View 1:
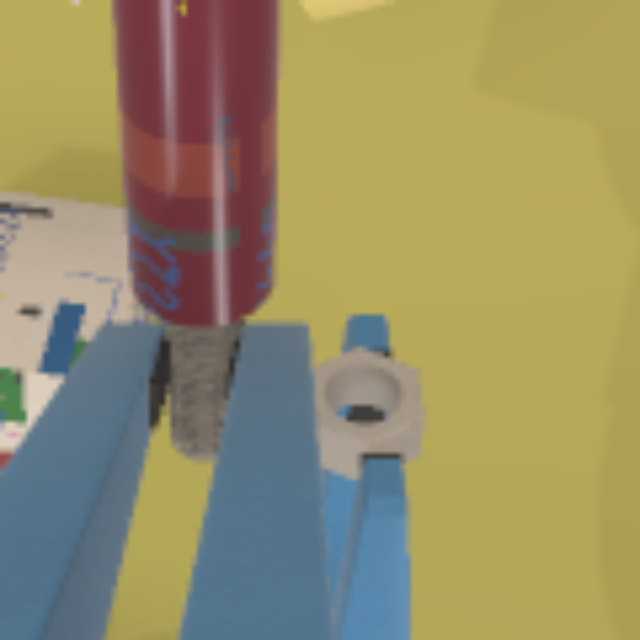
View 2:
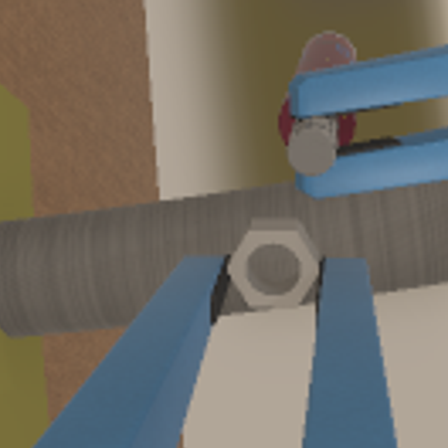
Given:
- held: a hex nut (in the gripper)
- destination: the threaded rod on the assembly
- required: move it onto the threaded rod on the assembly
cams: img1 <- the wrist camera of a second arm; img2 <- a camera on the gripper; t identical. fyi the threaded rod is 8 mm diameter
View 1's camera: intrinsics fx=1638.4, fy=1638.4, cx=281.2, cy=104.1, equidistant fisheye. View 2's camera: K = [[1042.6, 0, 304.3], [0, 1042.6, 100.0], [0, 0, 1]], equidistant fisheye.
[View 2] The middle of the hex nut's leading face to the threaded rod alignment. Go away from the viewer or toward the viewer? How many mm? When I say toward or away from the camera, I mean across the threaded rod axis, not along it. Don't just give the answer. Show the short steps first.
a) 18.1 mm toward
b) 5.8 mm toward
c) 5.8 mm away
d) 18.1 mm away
View 2: leading end at (275, 256), threaded rod at (311, 153)
View 1: leading end at (363, 393), threaded rod at (207, 435)
Let g be the gap along the axis, d the offset away from view 2's camera, and s the offset to the right in view 2
s ≈ -2.0 mm
In view 2 it looks 17.5 mm out along the axis: 0.23 g + 0.97 d + 0.03 s = 17.5
In view 1 it looks -4.1 mm out along the axis: 0.63 g - 0.15 d + 0.76 s = -4.1
Solving: g = 0.2 mm, d = 18.1 mm
So: a

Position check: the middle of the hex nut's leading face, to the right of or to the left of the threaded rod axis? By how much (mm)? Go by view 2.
Left, 2.0 mm
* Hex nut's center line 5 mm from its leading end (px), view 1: (361, 423)
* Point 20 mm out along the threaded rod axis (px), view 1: (210, 543)
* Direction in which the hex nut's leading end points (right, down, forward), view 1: [0.01, -0.78, -0.62]
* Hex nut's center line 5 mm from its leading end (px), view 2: (273, 266)
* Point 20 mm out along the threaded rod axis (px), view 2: (305, 185)
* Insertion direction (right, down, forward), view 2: [0.05, -0.17, 0.98]
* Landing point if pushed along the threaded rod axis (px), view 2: (275, 255)
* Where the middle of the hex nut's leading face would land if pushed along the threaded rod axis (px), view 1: (363, 392)
